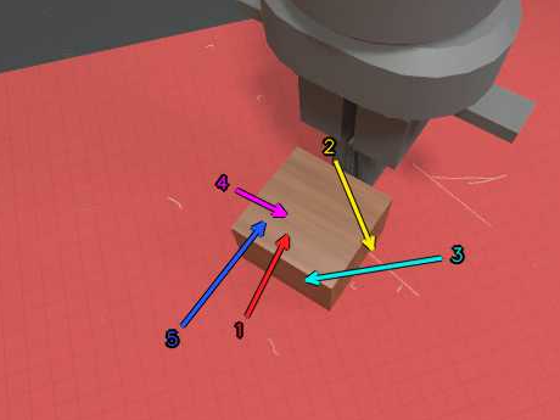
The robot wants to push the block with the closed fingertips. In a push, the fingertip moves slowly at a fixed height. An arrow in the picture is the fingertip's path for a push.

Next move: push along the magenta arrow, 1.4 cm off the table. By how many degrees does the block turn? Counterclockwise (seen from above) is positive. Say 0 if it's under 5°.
0
